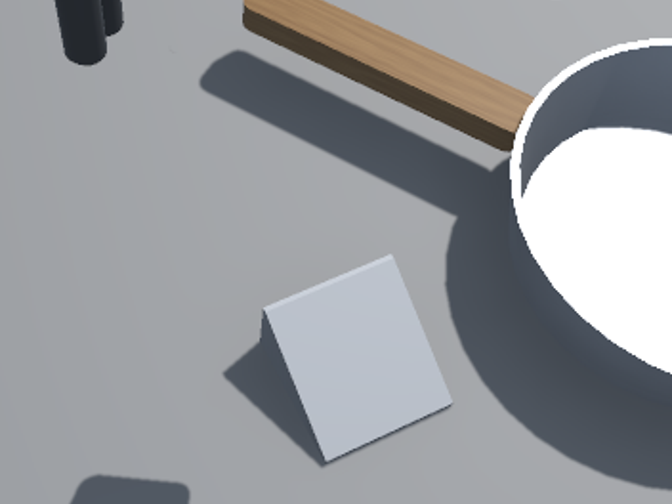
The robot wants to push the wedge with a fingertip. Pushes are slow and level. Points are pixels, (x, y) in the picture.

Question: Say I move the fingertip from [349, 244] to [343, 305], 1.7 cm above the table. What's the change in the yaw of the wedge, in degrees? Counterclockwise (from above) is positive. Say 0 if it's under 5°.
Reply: 0
